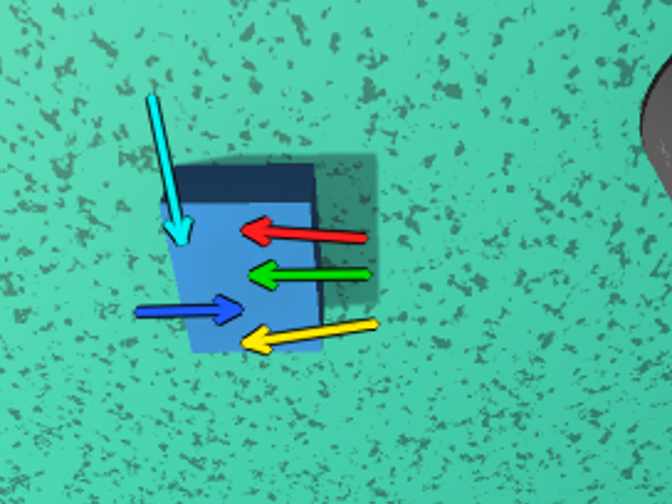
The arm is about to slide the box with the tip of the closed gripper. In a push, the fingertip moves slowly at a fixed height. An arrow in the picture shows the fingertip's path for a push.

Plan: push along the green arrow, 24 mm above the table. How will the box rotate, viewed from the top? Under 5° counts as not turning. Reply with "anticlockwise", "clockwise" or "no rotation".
no rotation

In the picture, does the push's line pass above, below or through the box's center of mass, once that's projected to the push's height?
Through it

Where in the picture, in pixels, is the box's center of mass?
(250, 261)

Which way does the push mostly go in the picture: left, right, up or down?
left
